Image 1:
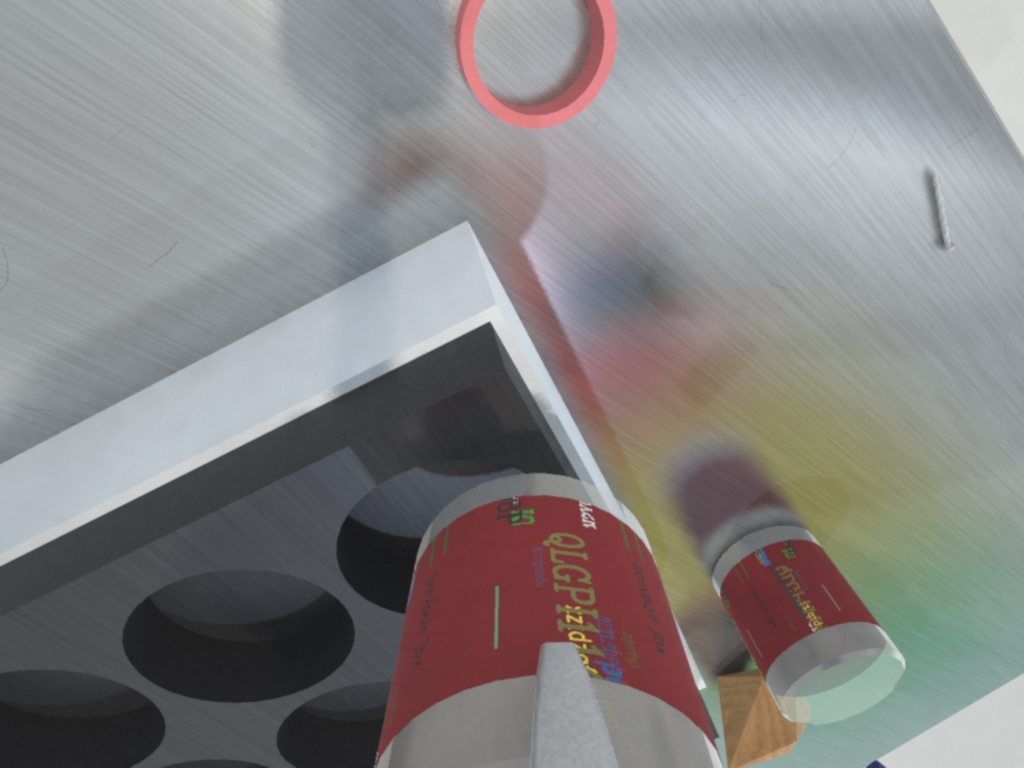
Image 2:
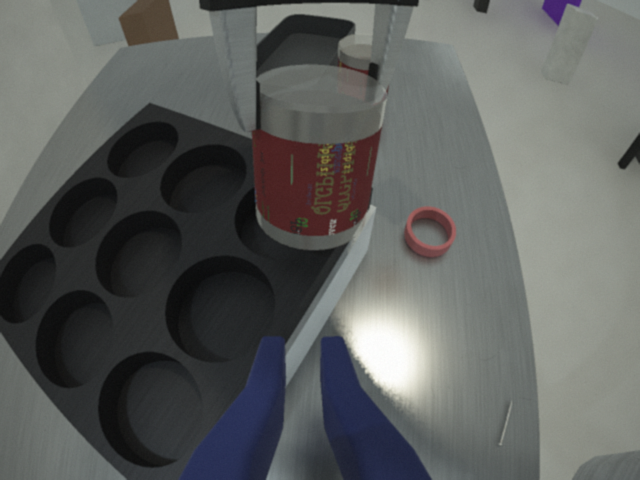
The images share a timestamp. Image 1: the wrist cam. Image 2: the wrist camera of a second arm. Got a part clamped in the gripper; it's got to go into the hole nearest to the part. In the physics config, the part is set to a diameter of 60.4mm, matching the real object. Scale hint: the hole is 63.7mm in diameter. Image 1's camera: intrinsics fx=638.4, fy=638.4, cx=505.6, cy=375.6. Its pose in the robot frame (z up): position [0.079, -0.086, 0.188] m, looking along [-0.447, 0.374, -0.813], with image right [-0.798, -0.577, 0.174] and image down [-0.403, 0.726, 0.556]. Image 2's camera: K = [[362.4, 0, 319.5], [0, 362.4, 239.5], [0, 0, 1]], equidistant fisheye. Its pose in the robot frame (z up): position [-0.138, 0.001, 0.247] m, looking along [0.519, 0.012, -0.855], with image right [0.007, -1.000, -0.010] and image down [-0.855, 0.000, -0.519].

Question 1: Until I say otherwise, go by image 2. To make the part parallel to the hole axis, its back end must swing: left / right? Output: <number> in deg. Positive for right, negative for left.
-6
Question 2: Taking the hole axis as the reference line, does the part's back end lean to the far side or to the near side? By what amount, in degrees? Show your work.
If it were straight, the part would be seen about 35° from end-on
It's seen about 50° from end-on
Its back end leans 50 - 35 = 15° to the far side, so its leading end points to the near side
Answer: 15° to the far side
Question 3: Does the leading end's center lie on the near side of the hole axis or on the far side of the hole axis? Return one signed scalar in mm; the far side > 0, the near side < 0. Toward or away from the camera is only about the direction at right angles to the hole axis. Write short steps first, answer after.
Image 2: leading end at [311, 213], hole at [285, 214]
Image 1: leading end at [533, 570], hole at [452, 545]
Let g be the gap along the axis, d the offset away from image 2's camera, and s the offset to the right in image 2
s ≈ 15.3 mm
In image 2 it looks -1.7 mm out along the axis: 0.58 g + 0.81 d - 0.05 s = -1.7
In image 1 it looks 9.4 mm out along the axis: 0.76 g - 0.34 d - 0.56 s = 9.4
Solving: g = 17.5 mm, d = -13.7 mm
Answer: -13.7
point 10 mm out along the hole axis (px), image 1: [456, 574]
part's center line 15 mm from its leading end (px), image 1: [536, 612]
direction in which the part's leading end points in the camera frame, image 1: [0.00, -0.38, 0.92]
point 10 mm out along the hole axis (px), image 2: [283, 205]
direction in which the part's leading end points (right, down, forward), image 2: [-0.06, 0.72, 0.69]
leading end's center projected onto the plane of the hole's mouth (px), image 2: [312, 230]
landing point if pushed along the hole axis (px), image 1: [520, 519]
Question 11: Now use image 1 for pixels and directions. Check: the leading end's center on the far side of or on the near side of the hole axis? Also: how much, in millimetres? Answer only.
4.5 mm to the near side
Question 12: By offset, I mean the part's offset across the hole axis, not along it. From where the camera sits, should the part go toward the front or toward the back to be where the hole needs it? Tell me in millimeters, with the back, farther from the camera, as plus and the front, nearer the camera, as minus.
+4.5 mm
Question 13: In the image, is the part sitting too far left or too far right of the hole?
Right
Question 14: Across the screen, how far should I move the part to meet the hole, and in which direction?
20.2 mm to the left
